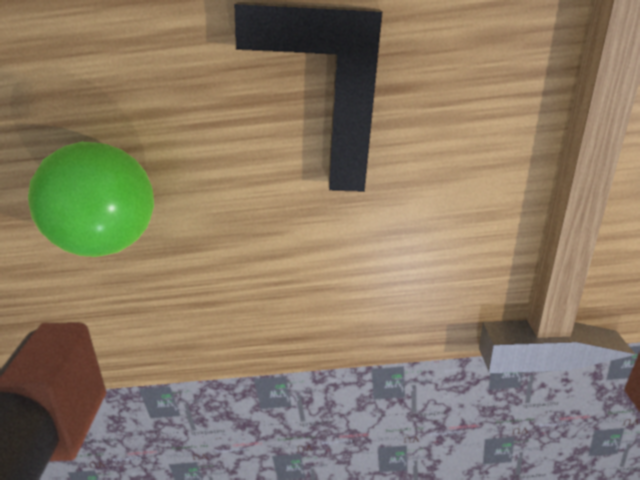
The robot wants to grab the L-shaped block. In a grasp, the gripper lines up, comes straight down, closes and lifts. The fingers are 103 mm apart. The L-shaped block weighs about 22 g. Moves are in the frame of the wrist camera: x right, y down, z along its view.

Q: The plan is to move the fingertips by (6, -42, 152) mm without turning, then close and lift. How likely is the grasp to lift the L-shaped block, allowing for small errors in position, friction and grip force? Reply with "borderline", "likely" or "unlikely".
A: borderline
